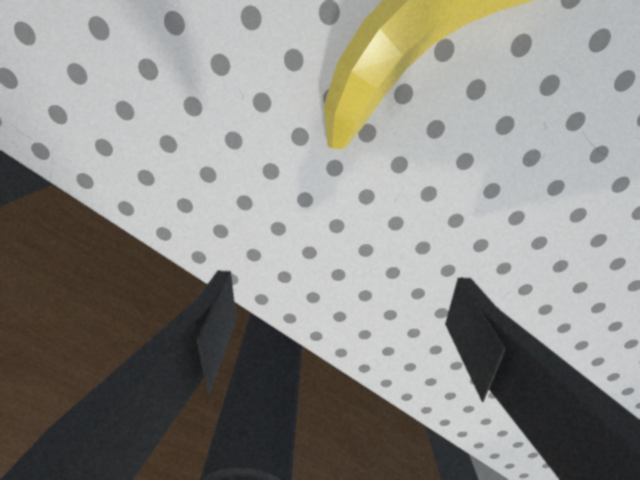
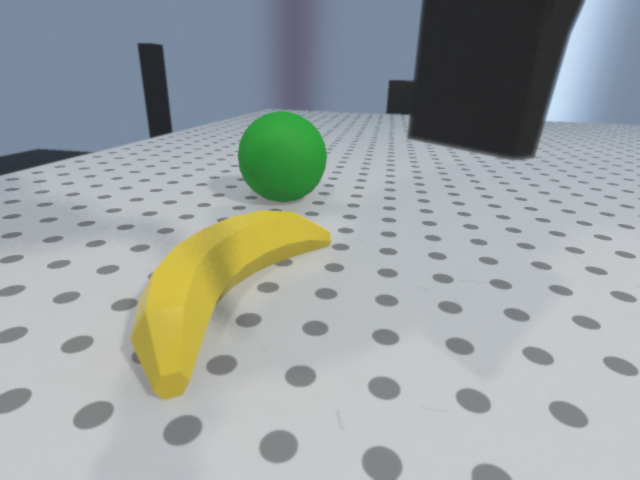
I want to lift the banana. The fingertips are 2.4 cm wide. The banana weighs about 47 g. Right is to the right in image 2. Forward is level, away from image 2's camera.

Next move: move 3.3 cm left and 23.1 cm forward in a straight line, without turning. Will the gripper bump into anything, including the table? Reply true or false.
false
